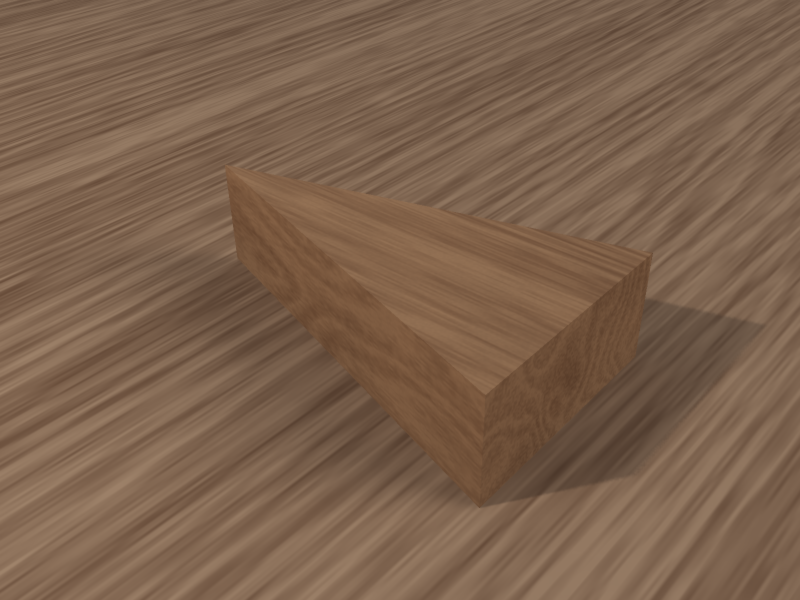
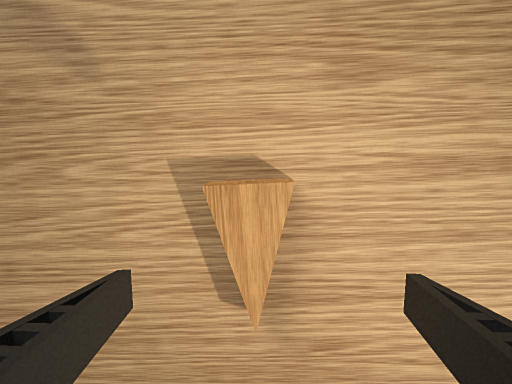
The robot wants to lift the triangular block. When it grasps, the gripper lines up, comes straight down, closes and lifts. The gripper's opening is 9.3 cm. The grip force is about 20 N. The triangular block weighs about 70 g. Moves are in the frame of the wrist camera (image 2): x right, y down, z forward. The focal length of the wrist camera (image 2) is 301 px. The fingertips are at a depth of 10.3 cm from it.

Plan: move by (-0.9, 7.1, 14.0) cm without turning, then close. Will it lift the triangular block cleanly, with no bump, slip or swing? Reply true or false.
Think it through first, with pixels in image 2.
Open fingertips: (191, 320) and (307, 323)
Their height above the table: 1.7 cm
Way in: clear.
The fingers overlap it by 1.4 cm from their tips.
Width at the pads: 0.3 cm
Once gripped, the pads press on it about 15° from head-on.
Weight: about 70 g
Center of mass: (251, 230), 7.2 cm horizontally from the middle of where it's gripped
The pads can hold that.
Answer: true

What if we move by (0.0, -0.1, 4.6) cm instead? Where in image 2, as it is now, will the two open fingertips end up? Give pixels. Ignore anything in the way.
(170, 257) and (358, 259)
